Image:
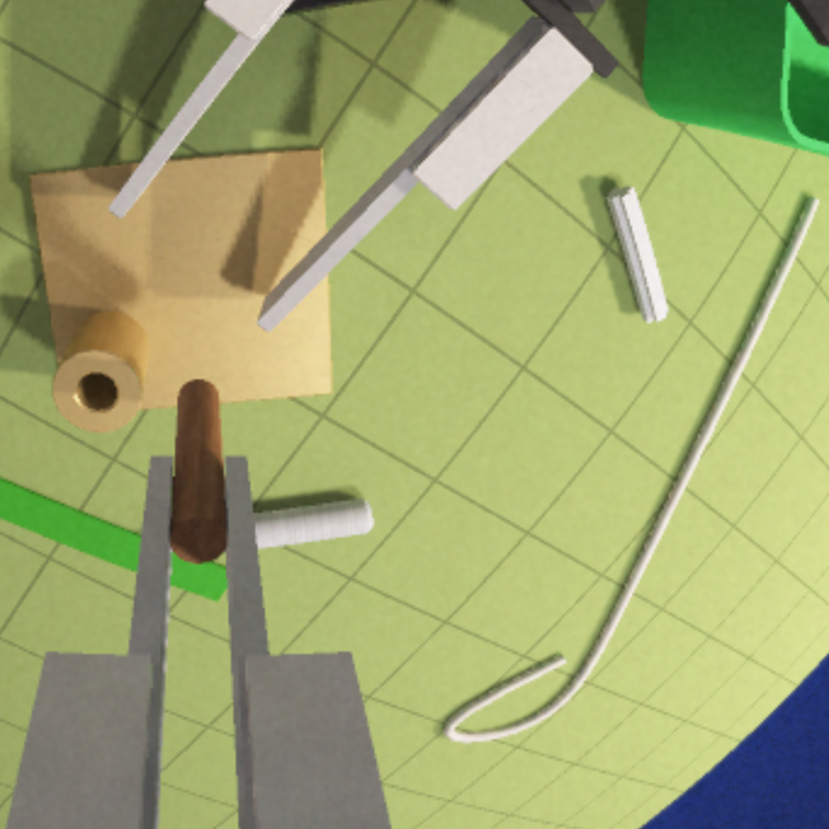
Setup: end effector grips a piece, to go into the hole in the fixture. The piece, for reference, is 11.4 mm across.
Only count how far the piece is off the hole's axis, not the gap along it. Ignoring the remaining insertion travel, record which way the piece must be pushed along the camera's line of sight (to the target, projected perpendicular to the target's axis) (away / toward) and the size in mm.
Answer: Away, 5.7 mm
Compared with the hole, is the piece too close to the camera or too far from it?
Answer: Too close
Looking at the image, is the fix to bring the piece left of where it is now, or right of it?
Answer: The fix is to bring it left.
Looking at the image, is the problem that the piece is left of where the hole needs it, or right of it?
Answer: It's right of it.
